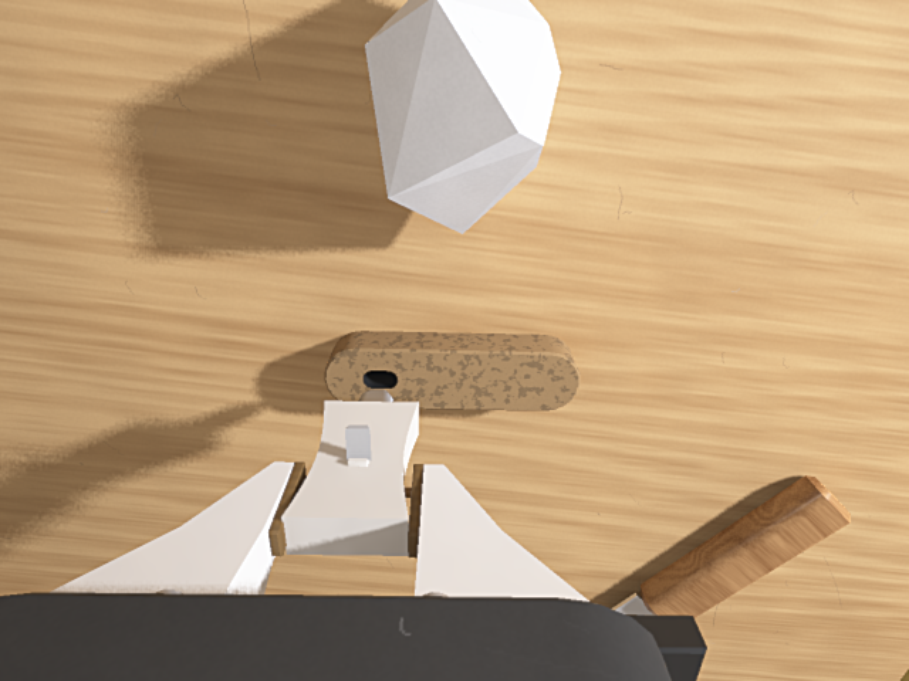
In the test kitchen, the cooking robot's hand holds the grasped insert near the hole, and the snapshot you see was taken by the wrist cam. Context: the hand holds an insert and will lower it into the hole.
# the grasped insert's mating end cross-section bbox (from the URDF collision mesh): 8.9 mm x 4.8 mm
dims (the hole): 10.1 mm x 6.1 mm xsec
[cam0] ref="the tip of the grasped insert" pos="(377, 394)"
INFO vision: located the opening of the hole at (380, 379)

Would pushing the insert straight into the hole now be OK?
Yes. It's lined up and straight, so push it straight in.
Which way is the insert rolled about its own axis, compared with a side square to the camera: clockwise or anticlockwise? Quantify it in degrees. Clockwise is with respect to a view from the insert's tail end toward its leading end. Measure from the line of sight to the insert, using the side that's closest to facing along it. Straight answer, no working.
Anticlockwise, 12 degrees
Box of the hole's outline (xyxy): [362, 370, 397, 389]
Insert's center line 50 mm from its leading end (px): (348, 529)
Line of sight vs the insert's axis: 32 degrees
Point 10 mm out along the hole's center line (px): (376, 398)
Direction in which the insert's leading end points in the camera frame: [-0.01, -0.44, 0.90]
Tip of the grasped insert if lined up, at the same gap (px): (377, 394)
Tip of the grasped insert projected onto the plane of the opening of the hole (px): (380, 379)
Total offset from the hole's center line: 0.0 mm
